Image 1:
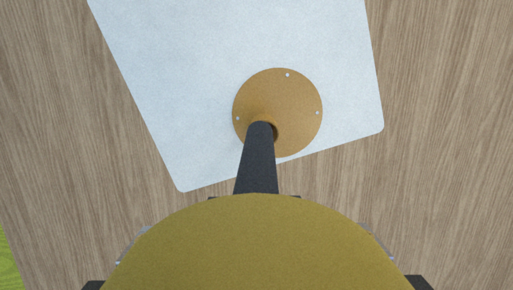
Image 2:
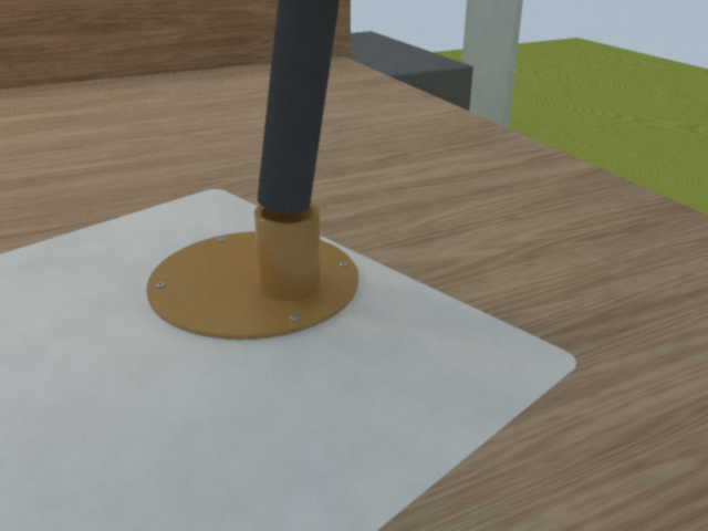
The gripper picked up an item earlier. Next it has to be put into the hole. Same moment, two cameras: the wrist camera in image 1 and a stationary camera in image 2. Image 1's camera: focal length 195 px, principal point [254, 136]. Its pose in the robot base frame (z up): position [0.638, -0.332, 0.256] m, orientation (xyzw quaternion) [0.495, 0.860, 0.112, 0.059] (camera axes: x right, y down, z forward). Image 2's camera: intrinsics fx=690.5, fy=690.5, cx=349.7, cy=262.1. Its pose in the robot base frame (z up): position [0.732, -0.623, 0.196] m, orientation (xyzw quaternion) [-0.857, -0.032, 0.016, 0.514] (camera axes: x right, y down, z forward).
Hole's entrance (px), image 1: [265, 134]
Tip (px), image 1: [259, 132]
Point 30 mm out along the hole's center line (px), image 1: [267, 142]
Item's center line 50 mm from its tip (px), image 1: [258, 155]
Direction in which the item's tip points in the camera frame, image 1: [0.05, -0.39, 0.92]
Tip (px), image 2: [283, 202]
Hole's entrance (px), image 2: [287, 210]
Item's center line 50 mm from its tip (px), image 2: [295, 105]
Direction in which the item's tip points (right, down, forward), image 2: [-0.16, 0.88, 0.45]
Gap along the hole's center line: 7.8 mm
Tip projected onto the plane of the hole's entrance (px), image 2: [284, 216]
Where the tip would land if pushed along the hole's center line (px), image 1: [259, 131]
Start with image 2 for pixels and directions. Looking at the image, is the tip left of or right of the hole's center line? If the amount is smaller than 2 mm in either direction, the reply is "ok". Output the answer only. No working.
ok
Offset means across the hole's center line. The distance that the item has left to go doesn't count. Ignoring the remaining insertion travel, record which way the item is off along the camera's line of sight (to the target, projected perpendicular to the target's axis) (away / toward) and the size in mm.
Toward, 7.3 mm
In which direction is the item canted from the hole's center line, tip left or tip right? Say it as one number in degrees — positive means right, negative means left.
-9
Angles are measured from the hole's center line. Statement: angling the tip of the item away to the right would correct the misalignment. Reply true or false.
true
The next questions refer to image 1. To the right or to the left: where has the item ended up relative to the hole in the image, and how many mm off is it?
To the left, 6.3 mm
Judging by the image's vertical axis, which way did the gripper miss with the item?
Up
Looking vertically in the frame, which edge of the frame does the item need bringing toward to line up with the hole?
The bottom edge
